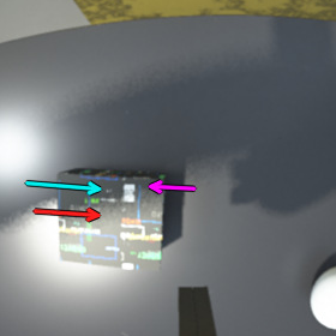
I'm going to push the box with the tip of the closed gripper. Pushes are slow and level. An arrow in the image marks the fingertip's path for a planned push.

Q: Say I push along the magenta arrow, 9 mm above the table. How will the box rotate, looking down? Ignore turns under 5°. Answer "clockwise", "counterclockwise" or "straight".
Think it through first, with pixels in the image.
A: The push goes from [194, 188] to [150, 186].
In the image, it goes mostly left.
The center of mass is at [113, 215]. Projected to the push's height, it's at [117, 211].
The push's line passes above the center of mass.
Pushing left, above the center of mass, turns it counterclockwise.
Answer: counterclockwise
